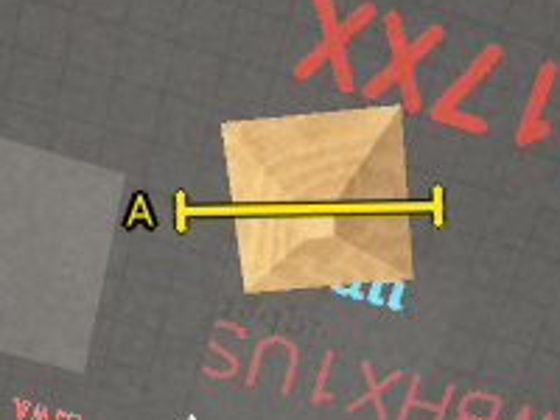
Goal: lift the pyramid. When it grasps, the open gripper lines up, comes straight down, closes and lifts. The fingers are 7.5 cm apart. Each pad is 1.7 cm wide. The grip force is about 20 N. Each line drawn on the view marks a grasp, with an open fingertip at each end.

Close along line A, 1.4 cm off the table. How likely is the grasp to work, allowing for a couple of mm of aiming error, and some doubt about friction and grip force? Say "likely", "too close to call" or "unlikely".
unlikely
